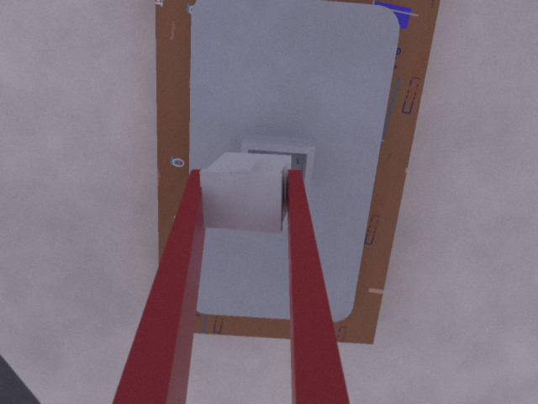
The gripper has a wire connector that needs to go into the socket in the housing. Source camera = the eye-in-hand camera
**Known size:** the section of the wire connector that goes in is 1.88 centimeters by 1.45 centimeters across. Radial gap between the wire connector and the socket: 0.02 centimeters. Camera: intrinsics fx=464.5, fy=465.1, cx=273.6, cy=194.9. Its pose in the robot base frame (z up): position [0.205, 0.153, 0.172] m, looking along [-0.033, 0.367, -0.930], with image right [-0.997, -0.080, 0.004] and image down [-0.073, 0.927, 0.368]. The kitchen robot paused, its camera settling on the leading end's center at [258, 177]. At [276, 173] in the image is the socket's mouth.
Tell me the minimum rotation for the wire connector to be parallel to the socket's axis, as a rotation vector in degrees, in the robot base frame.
[0, -11, 0]
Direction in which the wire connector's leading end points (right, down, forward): [0.19, -0.34, 0.92]

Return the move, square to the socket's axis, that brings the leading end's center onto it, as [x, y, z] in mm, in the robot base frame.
[-5.6, 4.7, 0.0]
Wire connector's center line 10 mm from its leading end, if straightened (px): [257, 190]
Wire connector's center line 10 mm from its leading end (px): [250, 189]

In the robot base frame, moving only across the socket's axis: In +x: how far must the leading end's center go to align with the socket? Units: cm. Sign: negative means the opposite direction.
-0.6
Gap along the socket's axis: 1.9 cm

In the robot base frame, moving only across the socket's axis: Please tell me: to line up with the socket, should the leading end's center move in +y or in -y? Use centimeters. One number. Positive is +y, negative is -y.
0.5

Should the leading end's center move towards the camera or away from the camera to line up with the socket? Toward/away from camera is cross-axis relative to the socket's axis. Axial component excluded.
Away

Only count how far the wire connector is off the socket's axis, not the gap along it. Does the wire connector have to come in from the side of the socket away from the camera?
No

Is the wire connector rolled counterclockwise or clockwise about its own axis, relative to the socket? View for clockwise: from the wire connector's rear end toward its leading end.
Counterclockwise
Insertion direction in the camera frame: [0.00, -0.37, 0.93]
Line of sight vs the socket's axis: 19 degrees

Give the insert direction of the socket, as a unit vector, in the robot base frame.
[0.00, 0.00, -1.00]
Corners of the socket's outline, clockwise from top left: [248, 149], [307, 153], [302, 196], [245, 192]

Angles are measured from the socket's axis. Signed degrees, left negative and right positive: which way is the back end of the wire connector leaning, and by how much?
-11°

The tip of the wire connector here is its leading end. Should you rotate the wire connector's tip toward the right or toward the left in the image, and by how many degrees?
Toward the left, 11°
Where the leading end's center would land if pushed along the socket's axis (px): [260, 158]
